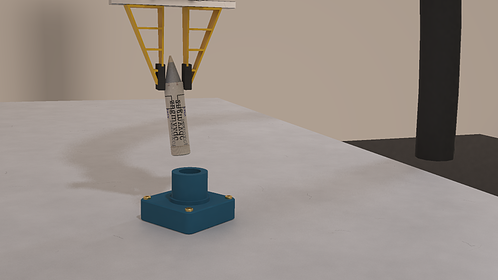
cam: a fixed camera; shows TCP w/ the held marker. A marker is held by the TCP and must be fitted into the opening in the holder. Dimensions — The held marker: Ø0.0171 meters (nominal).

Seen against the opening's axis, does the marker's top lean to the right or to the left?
left
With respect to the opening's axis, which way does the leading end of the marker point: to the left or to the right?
right
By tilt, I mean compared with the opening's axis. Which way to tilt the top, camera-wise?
Toward the camera.
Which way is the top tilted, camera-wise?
Away from the camera.
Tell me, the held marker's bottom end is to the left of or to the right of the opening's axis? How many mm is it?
7.6 mm left
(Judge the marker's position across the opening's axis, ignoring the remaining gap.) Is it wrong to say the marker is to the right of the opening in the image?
Yes
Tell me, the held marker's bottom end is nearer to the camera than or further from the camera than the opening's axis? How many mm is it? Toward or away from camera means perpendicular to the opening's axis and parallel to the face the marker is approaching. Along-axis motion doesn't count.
Hard to tell from this view: probably between 16.0 mm further and 31.0 mm further. I'd look again from closer, or from another side.
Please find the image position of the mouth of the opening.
(189, 171)
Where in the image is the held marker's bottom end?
(181, 154)
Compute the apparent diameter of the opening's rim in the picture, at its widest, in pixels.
22
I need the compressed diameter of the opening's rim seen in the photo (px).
5
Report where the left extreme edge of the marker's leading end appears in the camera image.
(172, 155)
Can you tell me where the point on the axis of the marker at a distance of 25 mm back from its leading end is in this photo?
(178, 126)
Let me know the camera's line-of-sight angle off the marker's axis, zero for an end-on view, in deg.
83
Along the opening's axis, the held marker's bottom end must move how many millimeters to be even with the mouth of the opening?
8.8 mm
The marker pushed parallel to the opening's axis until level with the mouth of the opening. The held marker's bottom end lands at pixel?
(181, 164)
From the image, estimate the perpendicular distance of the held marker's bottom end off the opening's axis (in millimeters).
27.8
